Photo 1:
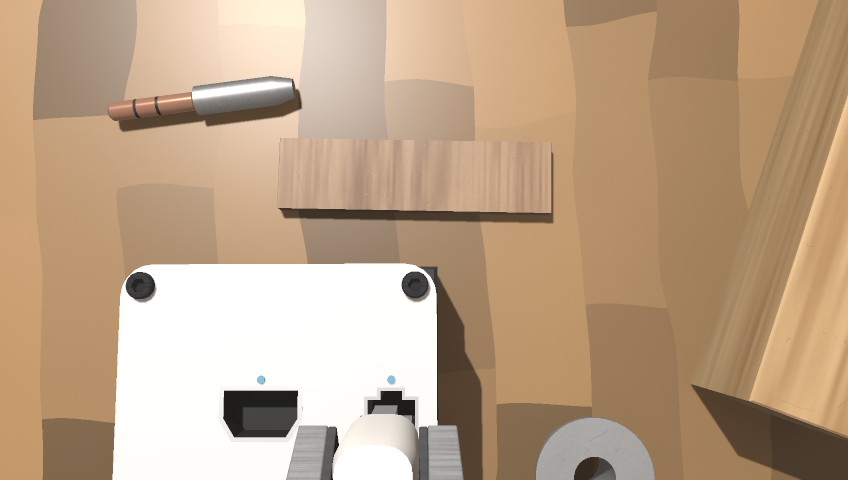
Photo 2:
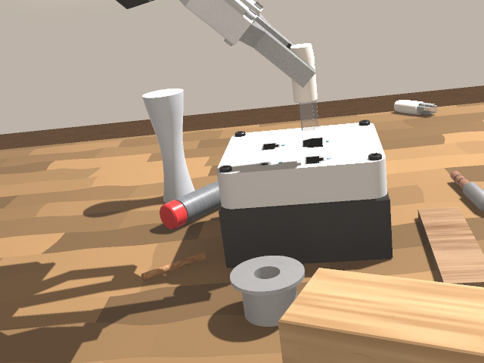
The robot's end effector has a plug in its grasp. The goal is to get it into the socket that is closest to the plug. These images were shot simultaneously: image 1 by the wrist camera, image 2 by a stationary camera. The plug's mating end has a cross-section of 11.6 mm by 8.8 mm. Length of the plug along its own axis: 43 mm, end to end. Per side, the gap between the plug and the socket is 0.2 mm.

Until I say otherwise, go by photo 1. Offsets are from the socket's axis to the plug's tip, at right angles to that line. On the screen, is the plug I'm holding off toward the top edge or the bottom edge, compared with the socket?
bottom

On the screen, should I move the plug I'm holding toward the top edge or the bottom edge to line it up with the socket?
top

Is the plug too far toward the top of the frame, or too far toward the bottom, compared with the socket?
Too far toward the bottom
